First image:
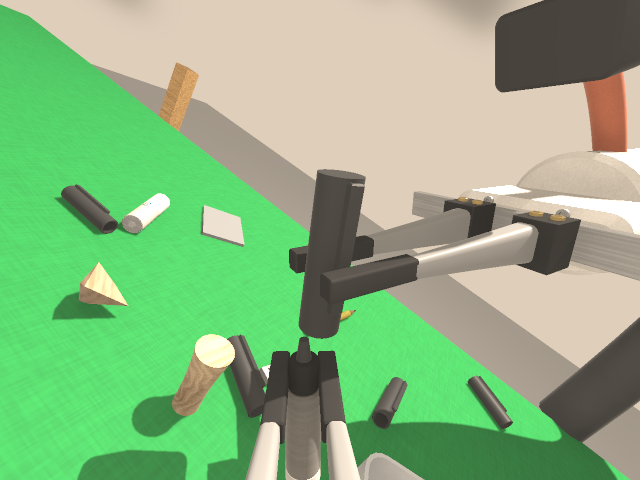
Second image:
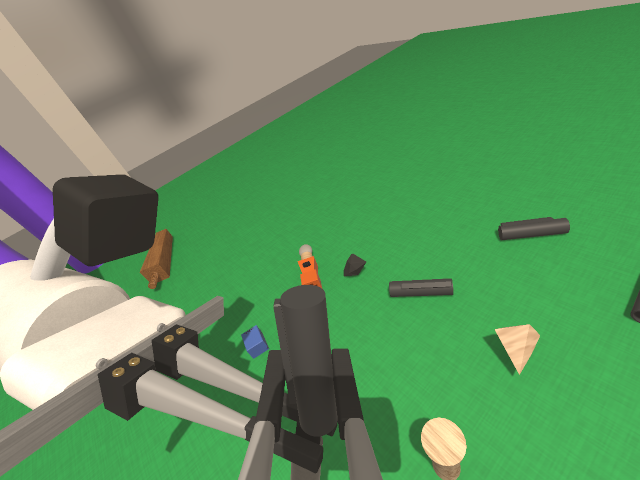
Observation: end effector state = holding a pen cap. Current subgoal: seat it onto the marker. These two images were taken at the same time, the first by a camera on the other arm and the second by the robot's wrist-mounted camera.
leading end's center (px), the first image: [318, 325]
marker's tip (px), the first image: [304, 339]
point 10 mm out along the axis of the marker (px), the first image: [304, 312]
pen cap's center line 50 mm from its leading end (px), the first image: [339, 189]
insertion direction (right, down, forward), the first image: [-0.02, 0.97, 0.25]
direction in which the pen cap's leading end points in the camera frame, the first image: [-0.13, 0.93, 0.35]
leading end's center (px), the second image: [318, 419]
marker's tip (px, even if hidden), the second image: [309, 406]
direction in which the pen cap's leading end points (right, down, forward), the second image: [0.09, 0.93, 0.36]
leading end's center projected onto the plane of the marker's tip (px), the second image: [318, 422]
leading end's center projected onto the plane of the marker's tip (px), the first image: [318, 329]

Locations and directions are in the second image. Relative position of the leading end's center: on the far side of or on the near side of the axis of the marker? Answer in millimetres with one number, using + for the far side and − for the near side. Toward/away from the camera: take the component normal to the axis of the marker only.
-7

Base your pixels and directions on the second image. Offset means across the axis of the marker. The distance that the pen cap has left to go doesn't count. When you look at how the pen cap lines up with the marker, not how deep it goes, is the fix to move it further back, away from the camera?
Yes

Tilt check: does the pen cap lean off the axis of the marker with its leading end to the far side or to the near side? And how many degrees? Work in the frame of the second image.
far side, 3 deg

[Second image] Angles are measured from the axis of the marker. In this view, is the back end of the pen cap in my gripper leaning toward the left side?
Yes

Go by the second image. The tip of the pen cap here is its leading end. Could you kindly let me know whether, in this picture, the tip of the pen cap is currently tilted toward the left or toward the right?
The tip is tilted toward the right.

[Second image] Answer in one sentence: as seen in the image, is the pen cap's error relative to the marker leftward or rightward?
Its error is rightward.

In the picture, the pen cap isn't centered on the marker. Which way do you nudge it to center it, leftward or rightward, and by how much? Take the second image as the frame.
Leftward, 4 mm

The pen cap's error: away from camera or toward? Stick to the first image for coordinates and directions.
Away from the camera.

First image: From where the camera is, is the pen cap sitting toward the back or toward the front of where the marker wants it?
back
